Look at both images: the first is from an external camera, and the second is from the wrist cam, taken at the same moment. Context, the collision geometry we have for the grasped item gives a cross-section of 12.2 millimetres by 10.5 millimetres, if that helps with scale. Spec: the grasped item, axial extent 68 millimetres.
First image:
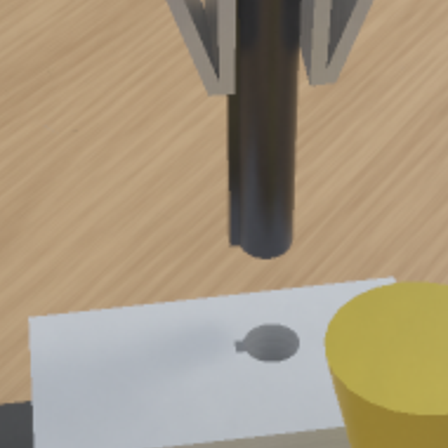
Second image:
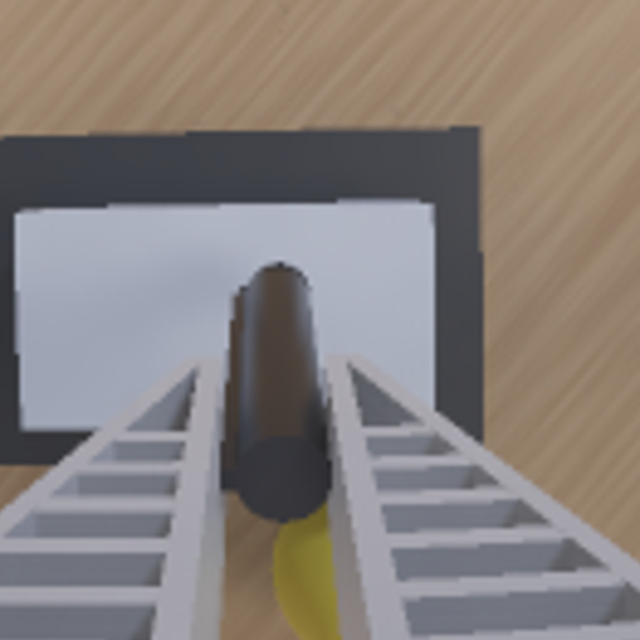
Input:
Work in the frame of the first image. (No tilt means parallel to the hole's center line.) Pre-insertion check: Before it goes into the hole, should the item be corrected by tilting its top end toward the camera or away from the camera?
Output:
Its top end should be tilted 11° away from the camera.

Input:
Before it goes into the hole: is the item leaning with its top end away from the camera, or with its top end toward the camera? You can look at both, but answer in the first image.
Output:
toward

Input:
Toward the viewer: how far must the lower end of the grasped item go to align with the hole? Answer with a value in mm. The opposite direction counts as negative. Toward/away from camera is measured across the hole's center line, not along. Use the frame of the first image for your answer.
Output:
1

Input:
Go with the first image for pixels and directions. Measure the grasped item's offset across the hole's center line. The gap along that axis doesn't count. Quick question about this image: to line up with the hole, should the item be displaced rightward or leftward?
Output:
It should be displaced rightward.

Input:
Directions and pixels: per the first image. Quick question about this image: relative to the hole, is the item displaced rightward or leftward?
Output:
It's displaced leftward.

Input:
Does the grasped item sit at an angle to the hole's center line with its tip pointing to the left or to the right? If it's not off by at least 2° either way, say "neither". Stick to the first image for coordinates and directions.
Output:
neither
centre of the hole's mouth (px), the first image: (271, 342)
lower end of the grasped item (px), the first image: (265, 237)
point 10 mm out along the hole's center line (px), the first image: (270, 304)
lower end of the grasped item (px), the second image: (277, 299)
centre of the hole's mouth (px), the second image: (278, 293)
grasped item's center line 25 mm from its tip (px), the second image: (278, 350)
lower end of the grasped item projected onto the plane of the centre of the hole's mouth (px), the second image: (275, 286)
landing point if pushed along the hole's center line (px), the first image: (267, 338)
